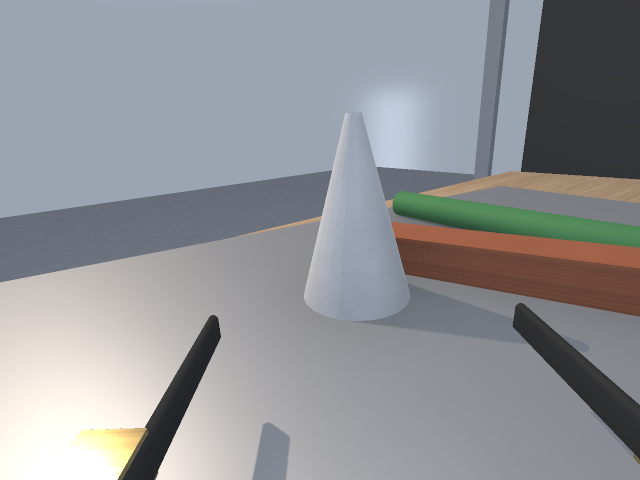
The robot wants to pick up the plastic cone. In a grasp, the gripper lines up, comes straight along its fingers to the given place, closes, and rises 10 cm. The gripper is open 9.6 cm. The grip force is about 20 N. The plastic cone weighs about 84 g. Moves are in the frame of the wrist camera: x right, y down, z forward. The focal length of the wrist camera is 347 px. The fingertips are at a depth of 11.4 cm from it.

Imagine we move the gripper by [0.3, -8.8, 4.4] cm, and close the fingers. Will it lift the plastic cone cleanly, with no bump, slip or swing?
No.

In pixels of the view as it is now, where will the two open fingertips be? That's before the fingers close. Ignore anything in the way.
[254, 109] and [465, 99]

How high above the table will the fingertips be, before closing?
9.7 cm
